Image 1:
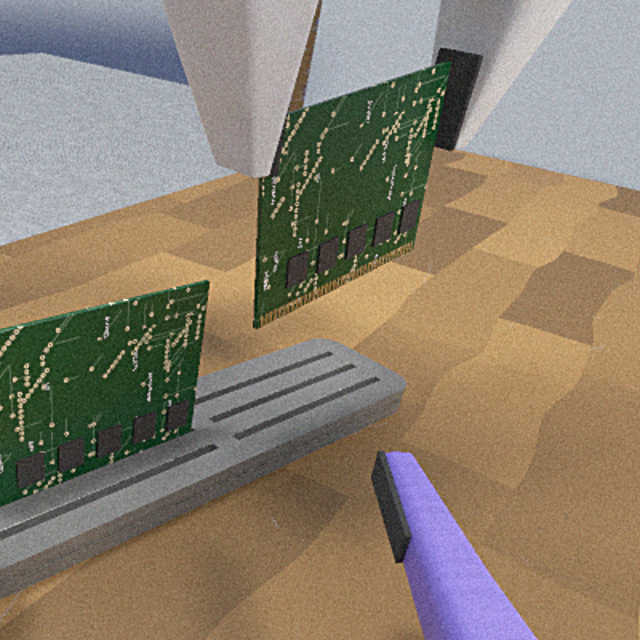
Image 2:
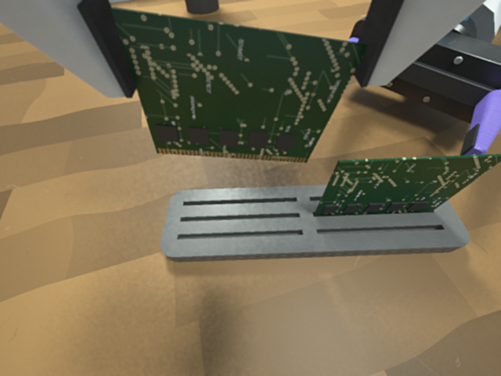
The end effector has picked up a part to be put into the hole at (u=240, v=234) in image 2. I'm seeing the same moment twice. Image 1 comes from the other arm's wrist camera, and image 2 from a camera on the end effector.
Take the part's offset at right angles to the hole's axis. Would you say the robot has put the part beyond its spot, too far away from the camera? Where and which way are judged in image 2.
Yes
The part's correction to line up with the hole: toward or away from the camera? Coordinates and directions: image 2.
Toward
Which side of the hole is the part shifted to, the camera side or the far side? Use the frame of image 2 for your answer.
The far side, 24.0 mm.
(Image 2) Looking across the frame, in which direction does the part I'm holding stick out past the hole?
To the right.
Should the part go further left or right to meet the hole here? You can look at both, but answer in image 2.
left
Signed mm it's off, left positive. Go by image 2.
-3.5 mm
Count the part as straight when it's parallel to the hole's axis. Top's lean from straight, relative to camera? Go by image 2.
2° toward the camera.
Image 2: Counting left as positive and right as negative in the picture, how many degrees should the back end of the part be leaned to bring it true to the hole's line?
9°
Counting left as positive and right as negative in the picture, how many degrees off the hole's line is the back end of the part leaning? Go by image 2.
-9°
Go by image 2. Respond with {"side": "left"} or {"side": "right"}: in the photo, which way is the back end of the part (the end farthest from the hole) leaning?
{"side": "right"}
